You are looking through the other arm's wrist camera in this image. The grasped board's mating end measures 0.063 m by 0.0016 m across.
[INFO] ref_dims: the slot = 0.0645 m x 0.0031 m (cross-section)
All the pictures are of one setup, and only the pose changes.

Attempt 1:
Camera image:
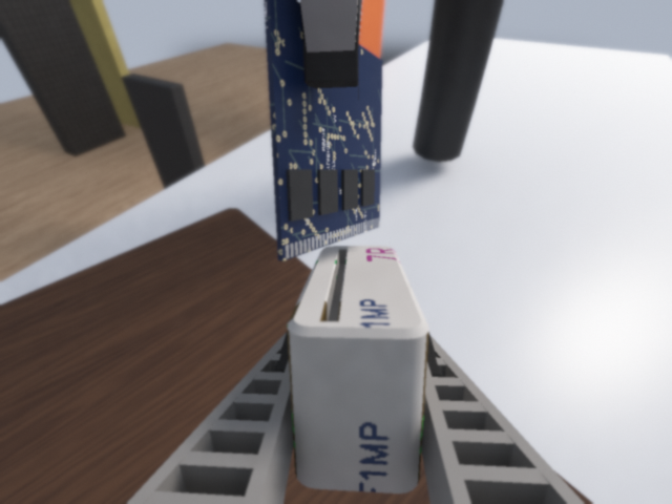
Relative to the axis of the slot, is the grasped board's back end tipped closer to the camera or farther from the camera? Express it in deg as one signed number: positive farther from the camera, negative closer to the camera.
1
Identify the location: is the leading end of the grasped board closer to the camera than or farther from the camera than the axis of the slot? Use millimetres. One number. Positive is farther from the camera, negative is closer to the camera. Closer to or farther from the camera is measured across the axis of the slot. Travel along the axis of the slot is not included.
16
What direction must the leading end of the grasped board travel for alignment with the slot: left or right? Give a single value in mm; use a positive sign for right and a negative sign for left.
-1

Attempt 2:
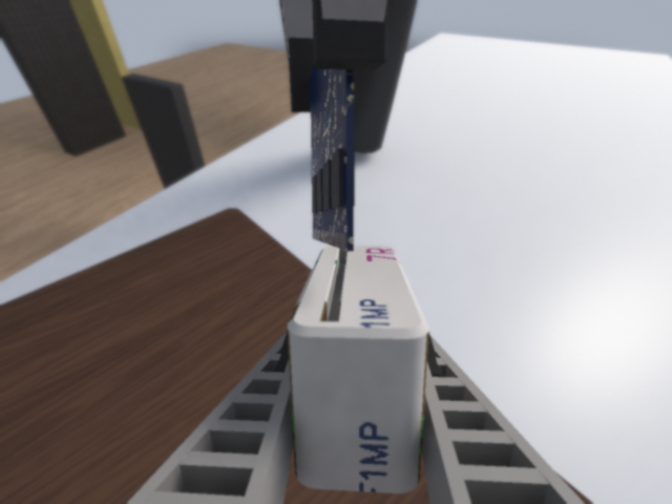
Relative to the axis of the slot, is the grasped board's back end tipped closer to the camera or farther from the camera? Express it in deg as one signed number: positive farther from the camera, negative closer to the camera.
9
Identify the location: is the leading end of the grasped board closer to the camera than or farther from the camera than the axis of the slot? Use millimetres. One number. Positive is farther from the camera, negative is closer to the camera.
8
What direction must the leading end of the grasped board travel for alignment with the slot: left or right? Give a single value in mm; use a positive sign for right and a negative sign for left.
3

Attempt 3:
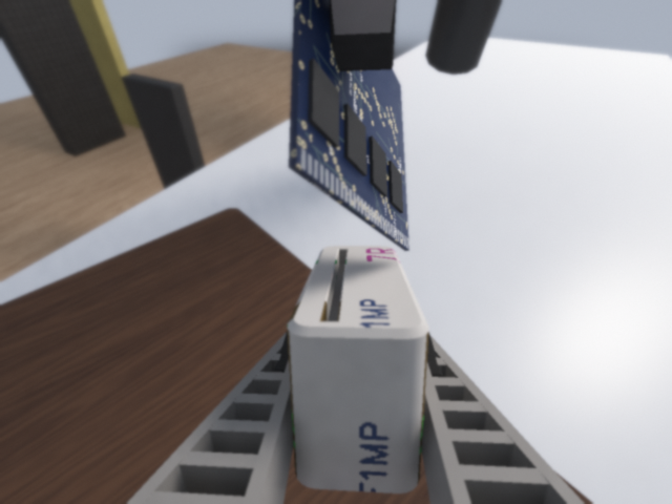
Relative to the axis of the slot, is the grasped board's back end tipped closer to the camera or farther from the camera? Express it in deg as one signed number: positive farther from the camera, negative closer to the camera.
28
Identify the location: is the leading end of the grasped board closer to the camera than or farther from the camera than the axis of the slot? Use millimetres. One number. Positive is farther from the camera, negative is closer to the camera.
-13
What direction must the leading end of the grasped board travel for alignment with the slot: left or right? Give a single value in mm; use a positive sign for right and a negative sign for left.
-8
